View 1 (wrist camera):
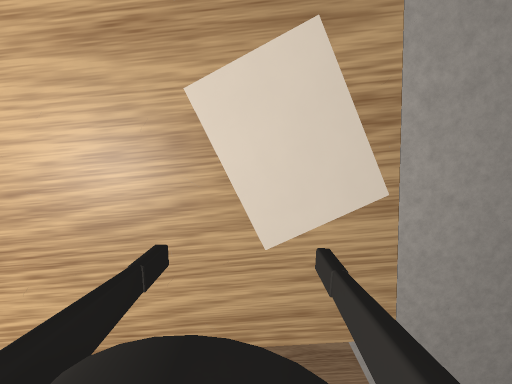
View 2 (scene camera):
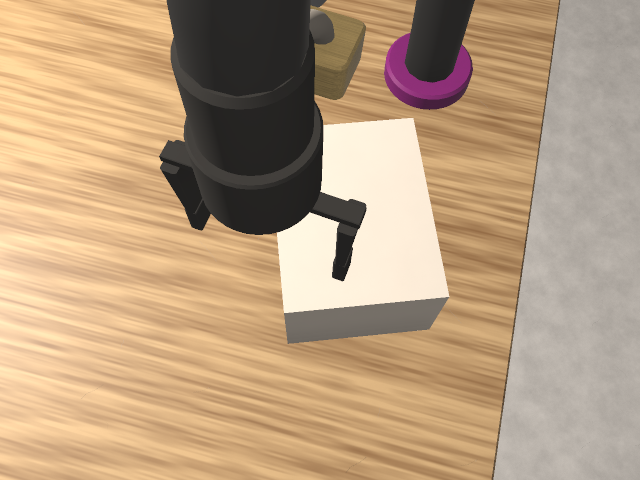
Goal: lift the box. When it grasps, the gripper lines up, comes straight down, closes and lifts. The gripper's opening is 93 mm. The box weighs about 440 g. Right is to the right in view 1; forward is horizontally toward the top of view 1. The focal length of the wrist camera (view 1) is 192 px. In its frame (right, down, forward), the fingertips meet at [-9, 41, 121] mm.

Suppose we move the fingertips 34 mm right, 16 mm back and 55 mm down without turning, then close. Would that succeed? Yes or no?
No

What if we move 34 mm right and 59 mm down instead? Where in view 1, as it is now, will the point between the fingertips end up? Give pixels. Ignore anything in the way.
[283, 226]

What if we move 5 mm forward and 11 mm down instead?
[243, 242]

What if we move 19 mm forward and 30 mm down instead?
[245, 215]
